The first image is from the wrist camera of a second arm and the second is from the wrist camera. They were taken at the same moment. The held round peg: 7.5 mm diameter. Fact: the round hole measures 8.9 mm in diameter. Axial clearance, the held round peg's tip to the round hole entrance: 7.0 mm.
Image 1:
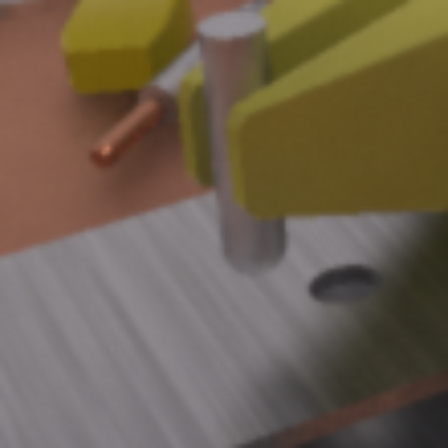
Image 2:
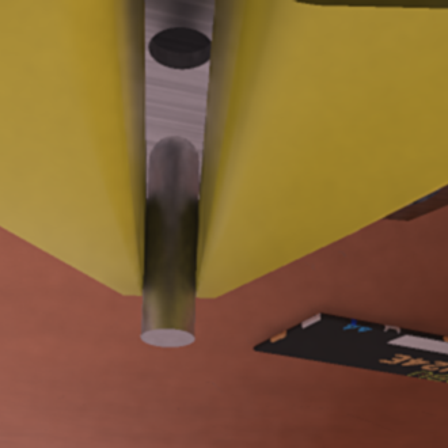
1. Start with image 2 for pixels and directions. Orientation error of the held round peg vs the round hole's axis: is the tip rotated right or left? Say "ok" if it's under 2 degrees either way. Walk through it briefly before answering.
Tip at (174, 140)
30 mm back along its center line: (167, 331)
If it were straight, that would be at (162, 334)
The difference has a component of 4.8 px right
At about 7.16 px/mm, that's 4.8 / 7.16 = 0.7 mm
Its rear end leans asin(0.7 / 30) = 1° that way, so its tip points left
Final answer: ok

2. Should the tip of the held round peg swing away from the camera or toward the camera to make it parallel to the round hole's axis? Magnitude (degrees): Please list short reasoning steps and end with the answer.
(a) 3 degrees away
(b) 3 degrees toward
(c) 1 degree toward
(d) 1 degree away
Tip at (174, 140)
30 mm back along its center line: (167, 331)
If it were straight, that would be at (162, 334)
The difference has a component of 3.4 px toward the camera
At about 2.06 px/mm, that's 3.4 / 2.06 = 1.7 mm
Its rear end leans asin(1.7 / 30) = 3° that way, so its tip points away from the camera
Final answer: b

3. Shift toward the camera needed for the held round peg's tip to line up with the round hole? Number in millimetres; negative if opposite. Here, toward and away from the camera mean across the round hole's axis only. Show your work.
Image 2: tip at (174, 140), round hole at (180, 49)
Image 1: tip at (257, 271), round hole at (345, 284)
Let g be the gap along the axis, d the offset away from image 2's camera, and s the offset to the right in image 2
s ≈ -0.1 mm
In image 2 it looks 12.3 mm out along the axis: 0.81 g + 0.59 d = 12.3
In image 1 it looks 3.2 mm out along the axis: 0.86 g - 0.26 d - 0.43 s = 3.2
Solving: g = 7.0 mm, d = 11.2 mm
Final answer: 11.2
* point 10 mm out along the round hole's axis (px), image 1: (334, 211)
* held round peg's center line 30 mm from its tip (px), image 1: (232, 33)
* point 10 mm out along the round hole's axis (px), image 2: (176, 116)
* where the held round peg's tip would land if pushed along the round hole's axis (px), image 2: (177, 97)
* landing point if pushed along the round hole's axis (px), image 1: (265, 322)

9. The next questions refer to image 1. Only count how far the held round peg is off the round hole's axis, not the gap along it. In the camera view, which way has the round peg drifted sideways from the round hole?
To the left

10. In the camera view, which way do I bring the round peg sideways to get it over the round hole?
To the right
